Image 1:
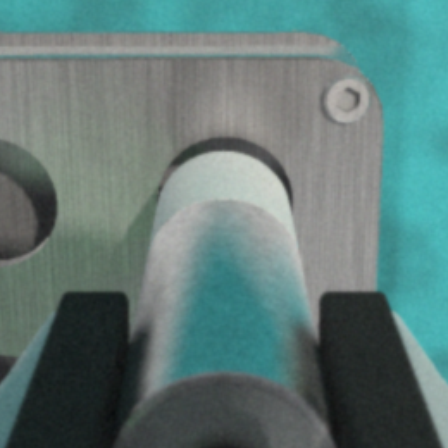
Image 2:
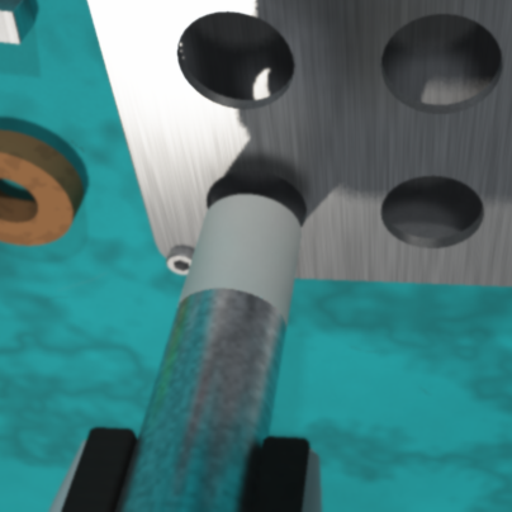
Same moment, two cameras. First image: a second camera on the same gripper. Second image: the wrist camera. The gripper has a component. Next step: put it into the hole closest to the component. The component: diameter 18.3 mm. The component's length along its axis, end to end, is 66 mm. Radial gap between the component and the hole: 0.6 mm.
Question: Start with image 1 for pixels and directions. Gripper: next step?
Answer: It's lined up and straight, so guide it straight in.
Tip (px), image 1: (223, 214)
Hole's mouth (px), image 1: (225, 203)
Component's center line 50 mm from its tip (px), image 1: (223, 387)
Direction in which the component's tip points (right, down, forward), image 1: [0.00, -0.31, 0.95]
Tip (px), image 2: (253, 228)
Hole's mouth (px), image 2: (256, 207)
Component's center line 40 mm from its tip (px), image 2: (206, 428)
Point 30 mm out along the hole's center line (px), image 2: (225, 339)
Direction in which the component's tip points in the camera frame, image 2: [0.07, -0.64, 0.76]
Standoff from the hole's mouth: 5.3 mm
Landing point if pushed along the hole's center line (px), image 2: (257, 208)
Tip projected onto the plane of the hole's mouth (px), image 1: (223, 202)
